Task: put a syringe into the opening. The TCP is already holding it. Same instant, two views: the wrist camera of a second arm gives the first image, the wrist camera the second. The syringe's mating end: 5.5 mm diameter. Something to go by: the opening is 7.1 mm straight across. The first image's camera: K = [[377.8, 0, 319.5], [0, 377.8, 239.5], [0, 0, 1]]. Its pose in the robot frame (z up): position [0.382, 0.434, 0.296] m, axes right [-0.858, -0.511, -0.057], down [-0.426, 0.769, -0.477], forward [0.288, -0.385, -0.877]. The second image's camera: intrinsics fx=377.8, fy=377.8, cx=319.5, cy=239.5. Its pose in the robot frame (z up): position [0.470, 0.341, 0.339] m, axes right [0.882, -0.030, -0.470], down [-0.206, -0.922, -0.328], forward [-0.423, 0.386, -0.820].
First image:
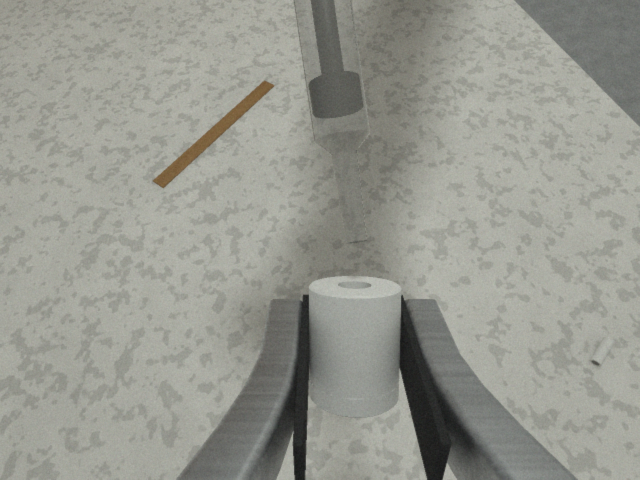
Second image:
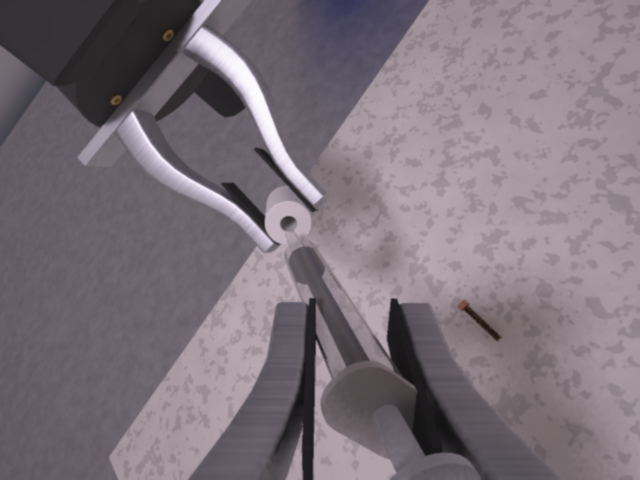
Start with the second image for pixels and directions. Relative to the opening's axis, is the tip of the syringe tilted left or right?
left
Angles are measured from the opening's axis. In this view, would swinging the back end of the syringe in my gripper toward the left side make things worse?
No
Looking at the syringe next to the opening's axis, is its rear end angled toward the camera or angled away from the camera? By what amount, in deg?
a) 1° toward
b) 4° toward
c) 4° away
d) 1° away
b
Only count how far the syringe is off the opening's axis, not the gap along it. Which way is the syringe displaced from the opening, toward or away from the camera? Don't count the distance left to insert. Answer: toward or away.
away
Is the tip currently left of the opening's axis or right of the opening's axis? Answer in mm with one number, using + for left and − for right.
0
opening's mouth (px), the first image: [354, 284]
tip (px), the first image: [356, 241]
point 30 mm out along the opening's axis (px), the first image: [356, 139]
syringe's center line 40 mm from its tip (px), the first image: [329, 49]
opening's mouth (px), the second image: [288, 223]
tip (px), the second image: [290, 234]
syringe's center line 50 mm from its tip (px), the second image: [321, 293]
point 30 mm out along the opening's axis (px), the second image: [291, 256]
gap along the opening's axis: 9 mm
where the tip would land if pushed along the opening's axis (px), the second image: [289, 226]
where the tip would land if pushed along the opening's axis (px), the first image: [356, 283]
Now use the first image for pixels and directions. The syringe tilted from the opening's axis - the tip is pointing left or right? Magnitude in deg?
right, 9°
